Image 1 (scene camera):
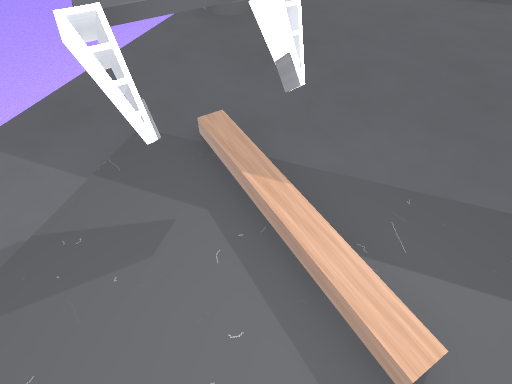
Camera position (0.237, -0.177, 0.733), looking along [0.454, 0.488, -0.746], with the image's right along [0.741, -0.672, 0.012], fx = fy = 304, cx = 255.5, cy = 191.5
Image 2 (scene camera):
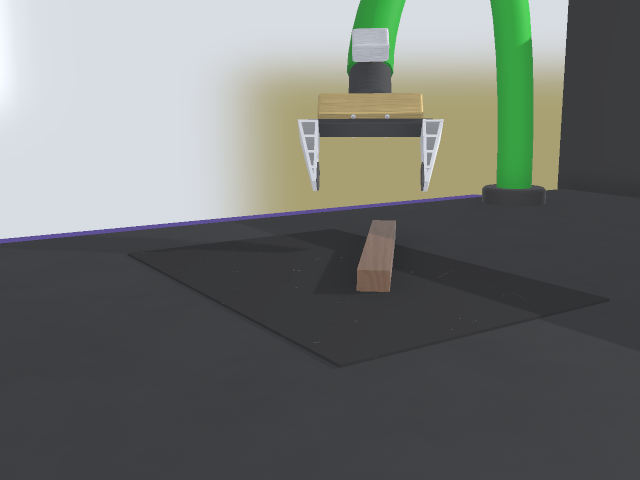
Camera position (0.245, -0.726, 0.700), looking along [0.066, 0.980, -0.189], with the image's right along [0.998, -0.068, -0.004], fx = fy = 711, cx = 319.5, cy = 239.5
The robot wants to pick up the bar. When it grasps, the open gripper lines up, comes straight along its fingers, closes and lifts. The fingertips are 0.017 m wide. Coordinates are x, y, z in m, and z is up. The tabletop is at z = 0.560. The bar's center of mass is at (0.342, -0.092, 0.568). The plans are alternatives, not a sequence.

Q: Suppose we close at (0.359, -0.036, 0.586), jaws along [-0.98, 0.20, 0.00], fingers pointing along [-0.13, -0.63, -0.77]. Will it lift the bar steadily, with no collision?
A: No

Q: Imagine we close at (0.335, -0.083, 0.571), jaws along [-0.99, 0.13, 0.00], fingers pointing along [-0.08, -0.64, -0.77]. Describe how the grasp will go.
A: It's held firmly, and lifts cleanly.

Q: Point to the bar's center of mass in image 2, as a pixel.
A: (379, 249)

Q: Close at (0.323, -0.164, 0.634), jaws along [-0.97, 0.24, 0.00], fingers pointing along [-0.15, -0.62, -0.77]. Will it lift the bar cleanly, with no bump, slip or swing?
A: No

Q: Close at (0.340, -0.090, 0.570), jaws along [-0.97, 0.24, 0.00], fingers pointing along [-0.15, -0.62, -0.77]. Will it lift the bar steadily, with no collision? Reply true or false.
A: true

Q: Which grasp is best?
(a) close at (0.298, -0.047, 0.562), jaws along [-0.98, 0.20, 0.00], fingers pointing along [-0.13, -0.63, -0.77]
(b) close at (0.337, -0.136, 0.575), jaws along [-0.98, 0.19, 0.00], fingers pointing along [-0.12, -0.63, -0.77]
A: (b)
